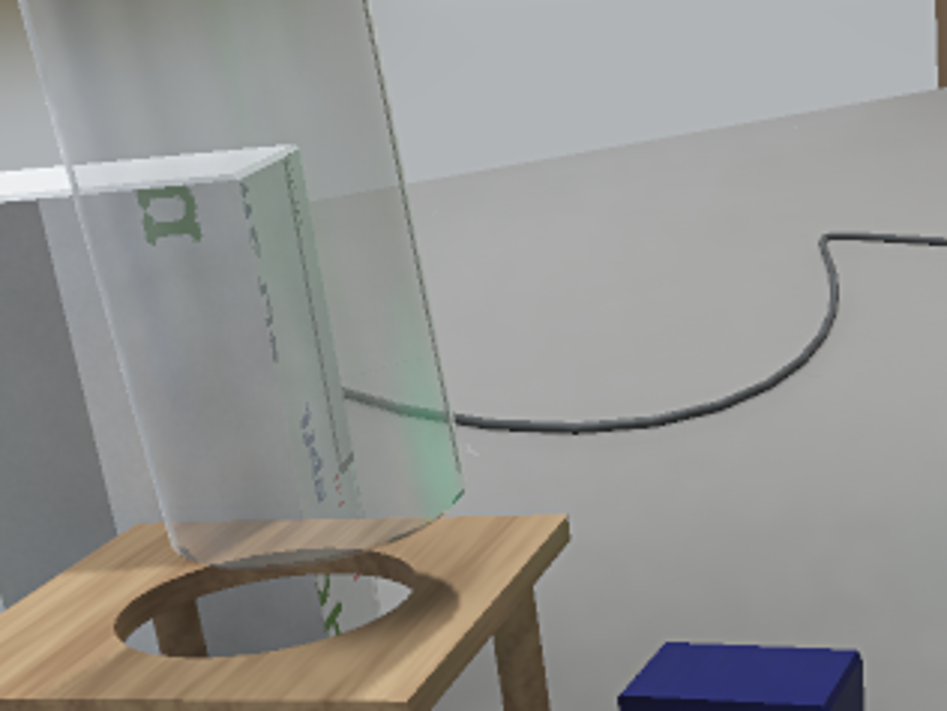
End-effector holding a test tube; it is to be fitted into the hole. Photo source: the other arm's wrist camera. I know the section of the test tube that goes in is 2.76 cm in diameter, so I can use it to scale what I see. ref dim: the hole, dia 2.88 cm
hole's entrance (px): [267, 599]
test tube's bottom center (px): [322, 519]
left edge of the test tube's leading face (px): [188, 548]
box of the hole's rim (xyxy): [115, 548, 416, 657]
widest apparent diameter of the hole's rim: 306 px
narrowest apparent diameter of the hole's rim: 97 px
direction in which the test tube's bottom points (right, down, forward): [0.14, 0.89, 0.43]
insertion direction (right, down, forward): [0.10, 0.91, 0.41]
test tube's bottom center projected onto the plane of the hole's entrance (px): [337, 600]
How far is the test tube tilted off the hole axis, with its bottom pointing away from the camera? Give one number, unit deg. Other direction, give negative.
0.6
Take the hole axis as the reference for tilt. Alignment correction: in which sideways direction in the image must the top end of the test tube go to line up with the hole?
Right
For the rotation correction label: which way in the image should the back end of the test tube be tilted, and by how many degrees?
Right, 2.7°
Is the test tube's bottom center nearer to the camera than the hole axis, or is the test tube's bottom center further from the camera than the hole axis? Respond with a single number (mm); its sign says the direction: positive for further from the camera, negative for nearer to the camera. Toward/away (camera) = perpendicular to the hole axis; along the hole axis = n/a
-3.8
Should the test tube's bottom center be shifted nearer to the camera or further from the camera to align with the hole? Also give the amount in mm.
further, 3.8 mm
